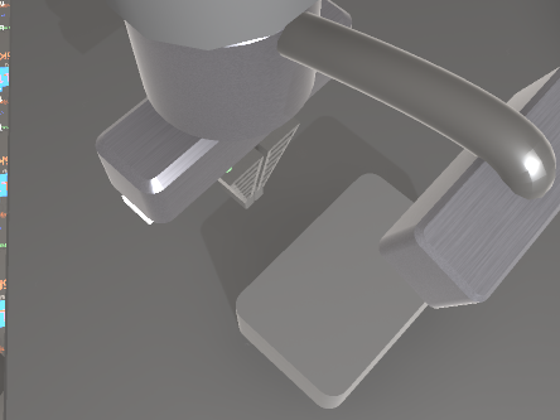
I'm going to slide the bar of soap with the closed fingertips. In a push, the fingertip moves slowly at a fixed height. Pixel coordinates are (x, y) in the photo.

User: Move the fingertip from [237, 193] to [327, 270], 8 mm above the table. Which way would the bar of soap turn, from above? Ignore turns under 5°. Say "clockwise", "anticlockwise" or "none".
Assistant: none
